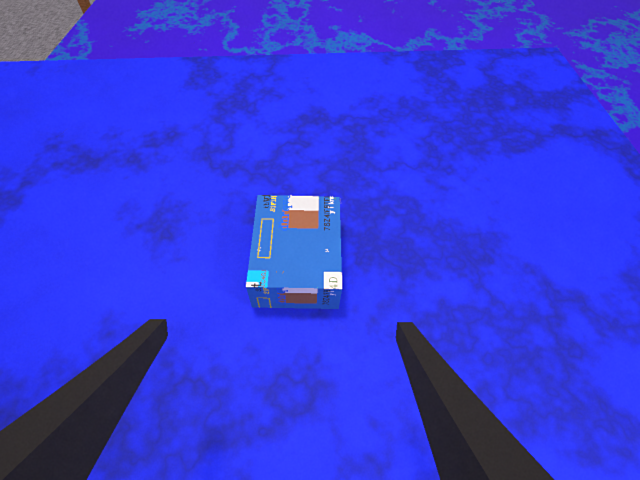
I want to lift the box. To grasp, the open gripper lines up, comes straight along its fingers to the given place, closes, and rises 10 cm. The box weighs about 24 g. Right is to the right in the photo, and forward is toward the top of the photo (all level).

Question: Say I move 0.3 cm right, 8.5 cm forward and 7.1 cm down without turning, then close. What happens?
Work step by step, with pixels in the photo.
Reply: Open fingertips: (232, 240) and (365, 243)
Their height above the table: 1.0 cm
Way in: clear.
The fingers overlap it by 3.3 cm from their tips.
Width at the pads: 5.2 cm
Once gripped, the pads press on it head-on.
Weight: about 24 g
Center of mass: (297, 250)
The pads can hold that.
Answer: It's held firmly, and lifts cleanly.
